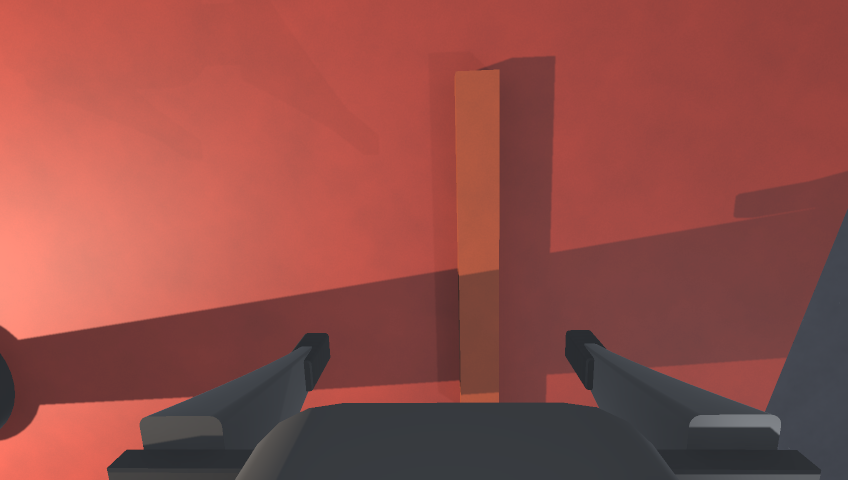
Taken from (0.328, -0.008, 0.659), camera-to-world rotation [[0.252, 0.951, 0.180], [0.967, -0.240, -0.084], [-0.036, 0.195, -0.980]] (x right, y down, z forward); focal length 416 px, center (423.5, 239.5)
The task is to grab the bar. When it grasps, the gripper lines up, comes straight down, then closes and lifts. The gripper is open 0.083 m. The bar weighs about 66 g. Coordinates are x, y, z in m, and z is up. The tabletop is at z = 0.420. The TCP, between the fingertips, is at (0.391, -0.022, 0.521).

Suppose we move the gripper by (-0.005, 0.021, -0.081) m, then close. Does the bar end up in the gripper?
No

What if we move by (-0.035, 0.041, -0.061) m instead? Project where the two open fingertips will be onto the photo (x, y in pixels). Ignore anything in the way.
(423, 205) and (600, 200)

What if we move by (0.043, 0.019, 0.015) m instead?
(409, 467) and (661, 468)

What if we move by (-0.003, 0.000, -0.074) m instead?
(364, 279) and (522, 276)

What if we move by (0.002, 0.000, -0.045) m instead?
(356, 306) and (536, 304)
